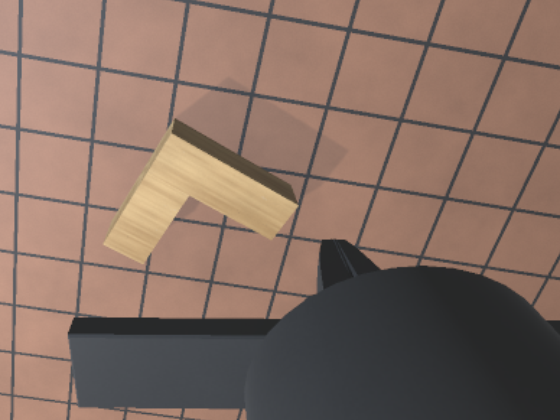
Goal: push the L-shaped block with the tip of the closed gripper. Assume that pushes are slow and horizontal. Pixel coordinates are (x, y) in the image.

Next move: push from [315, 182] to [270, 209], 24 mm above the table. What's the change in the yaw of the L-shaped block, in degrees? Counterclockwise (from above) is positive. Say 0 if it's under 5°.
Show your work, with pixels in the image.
In the image, it goes mostly left.
The center of mass is at [192, 191]. Projected to the push's height, it's at [192, 198].
The push's line passes below the center of mass.
Pushing left, below the center of mass, turns it clockwise.
Answer: -14
